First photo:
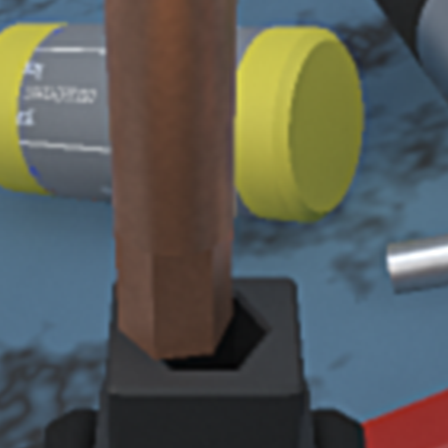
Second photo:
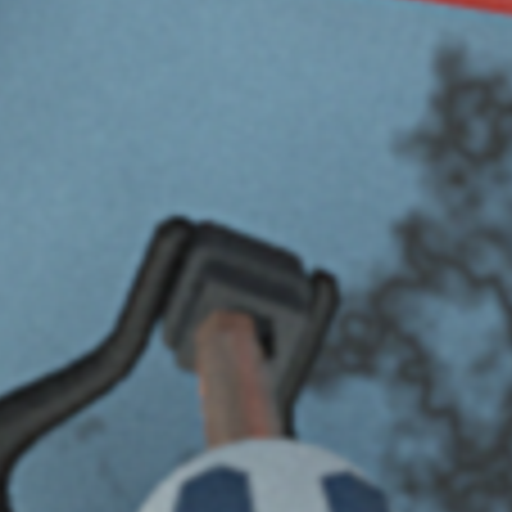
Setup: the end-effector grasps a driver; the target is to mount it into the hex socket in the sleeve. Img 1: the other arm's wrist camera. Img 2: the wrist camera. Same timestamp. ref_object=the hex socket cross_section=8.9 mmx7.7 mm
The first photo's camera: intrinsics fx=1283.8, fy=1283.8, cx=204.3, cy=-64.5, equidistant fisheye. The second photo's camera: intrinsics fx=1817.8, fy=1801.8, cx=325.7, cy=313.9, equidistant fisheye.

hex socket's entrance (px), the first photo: [204, 329]
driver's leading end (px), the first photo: [175, 327]
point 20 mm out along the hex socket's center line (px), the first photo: [204, 92]
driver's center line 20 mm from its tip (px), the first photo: [171, 90]
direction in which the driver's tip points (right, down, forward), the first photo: [0.00, 0.90, 0.43]
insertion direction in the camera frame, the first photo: [0.00, 0.90, 0.43]
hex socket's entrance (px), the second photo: [242, 342]
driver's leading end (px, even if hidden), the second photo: [226, 337]
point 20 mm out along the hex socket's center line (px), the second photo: [252, 396]
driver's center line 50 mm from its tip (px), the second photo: [253, 493]
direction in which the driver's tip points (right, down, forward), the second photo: [-0.10, -0.29, 0.95]
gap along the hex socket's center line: 0 mm
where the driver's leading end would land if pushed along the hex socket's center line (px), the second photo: [226, 336]
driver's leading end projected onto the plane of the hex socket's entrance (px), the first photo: [175, 329]
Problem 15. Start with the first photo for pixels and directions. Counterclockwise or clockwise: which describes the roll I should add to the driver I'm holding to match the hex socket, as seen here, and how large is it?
Clockwise, 10°.
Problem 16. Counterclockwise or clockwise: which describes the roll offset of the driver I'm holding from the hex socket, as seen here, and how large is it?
Counterclockwise, 10°.
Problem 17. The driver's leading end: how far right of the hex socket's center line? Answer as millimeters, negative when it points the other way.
-2
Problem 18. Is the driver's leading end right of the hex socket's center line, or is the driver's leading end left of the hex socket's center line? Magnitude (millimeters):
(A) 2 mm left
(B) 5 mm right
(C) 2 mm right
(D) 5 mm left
A
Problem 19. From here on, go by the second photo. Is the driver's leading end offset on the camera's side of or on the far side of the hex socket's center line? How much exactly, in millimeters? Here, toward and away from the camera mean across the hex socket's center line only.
camera's side, 1 mm
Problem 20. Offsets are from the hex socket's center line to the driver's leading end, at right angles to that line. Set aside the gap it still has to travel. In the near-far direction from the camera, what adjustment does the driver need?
Move it farther from the camera.
